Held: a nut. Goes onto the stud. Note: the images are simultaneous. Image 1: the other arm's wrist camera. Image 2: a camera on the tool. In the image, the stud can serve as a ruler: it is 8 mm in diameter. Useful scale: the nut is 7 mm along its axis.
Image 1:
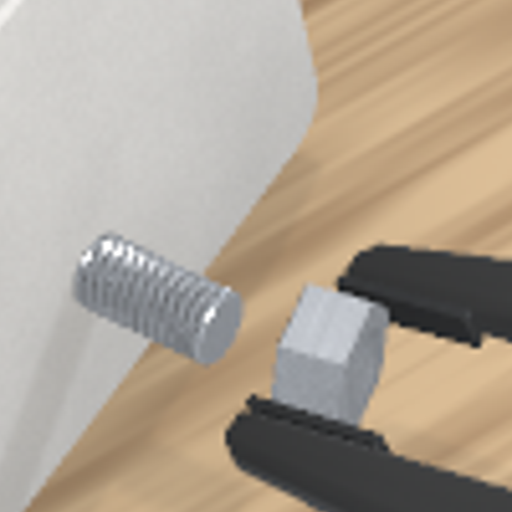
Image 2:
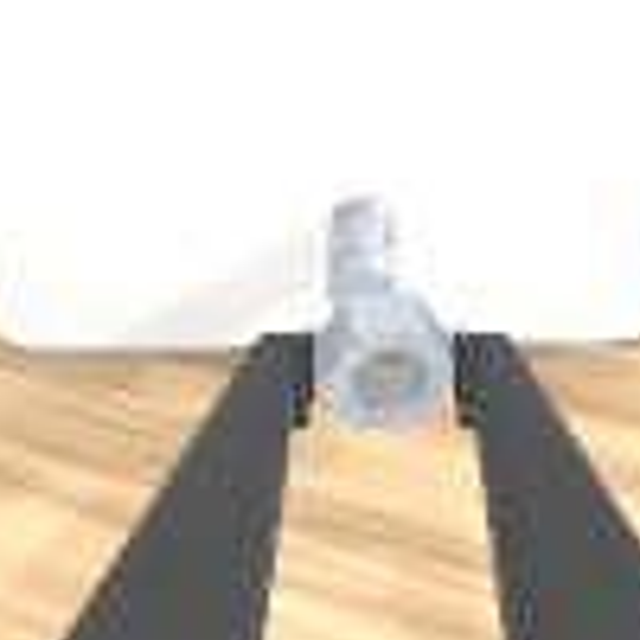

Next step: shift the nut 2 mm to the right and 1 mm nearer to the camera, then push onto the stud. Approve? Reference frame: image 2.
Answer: Not yet. That move goes the wrong way. Tilt the nut's back end 12° to the left and 2° nearer to the camera, pivoting on its leading end. Move the nut 2 mm to the left and 1 mm nearer to the camera. Then push it straight on.
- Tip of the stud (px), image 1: (221, 329)
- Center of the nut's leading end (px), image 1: (296, 350)
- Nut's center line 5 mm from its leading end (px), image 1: (345, 364)
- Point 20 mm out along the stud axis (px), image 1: (397, 415)
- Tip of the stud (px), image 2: (361, 294)
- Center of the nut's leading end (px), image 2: (377, 339)
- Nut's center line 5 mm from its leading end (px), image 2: (387, 370)
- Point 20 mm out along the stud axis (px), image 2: (357, 411)
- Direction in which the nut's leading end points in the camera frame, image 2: [-0.19, -0.64, 0.74]
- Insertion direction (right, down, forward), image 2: [0.01, -0.62, 0.79]
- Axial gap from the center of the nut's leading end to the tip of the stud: 7 mm
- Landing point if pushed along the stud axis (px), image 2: (378, 299)
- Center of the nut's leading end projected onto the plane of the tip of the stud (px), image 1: (233, 320)

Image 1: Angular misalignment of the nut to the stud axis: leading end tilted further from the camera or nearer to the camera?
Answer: Nearer

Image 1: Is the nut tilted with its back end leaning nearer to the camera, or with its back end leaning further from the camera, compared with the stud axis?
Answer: Further
